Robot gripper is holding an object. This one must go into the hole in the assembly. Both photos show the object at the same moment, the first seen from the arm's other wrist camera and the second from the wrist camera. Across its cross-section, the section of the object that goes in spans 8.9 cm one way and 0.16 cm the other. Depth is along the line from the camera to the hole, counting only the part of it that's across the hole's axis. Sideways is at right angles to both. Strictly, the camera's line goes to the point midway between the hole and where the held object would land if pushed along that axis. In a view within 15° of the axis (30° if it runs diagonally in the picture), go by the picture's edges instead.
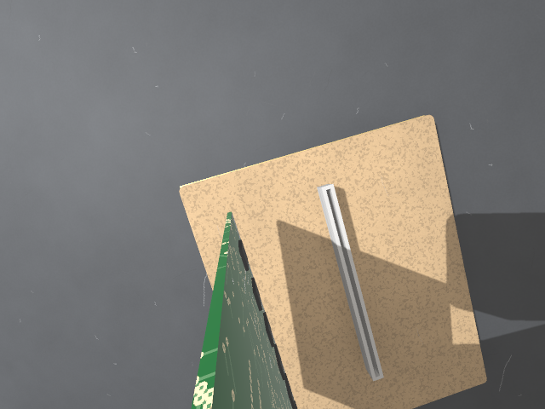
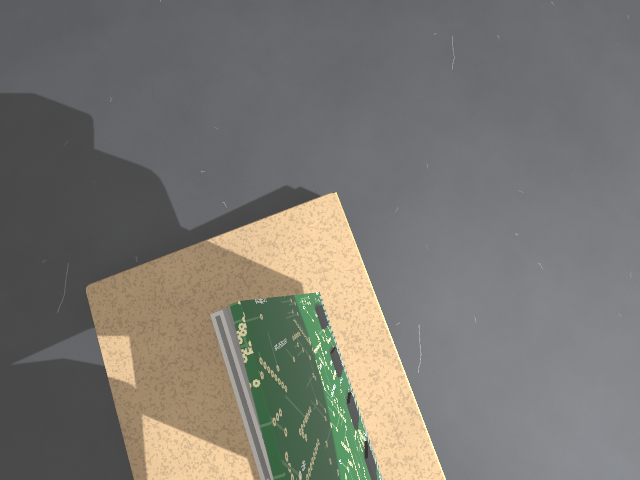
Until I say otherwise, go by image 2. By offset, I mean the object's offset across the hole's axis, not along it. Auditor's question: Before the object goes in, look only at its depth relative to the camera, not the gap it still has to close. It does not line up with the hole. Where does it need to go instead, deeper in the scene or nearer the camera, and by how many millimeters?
Deeper in the scene, 18.2 mm
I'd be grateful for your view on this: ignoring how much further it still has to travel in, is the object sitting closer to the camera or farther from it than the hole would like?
closer
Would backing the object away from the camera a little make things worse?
No
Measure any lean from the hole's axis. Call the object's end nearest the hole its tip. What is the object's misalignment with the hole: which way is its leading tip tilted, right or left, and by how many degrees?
Right, 6 degrees
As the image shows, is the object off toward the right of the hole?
Yes
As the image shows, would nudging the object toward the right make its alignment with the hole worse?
Yes
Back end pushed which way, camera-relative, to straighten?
Away from the camera.
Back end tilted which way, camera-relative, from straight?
Toward the camera.
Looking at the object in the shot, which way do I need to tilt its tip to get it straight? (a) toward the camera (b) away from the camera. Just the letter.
a
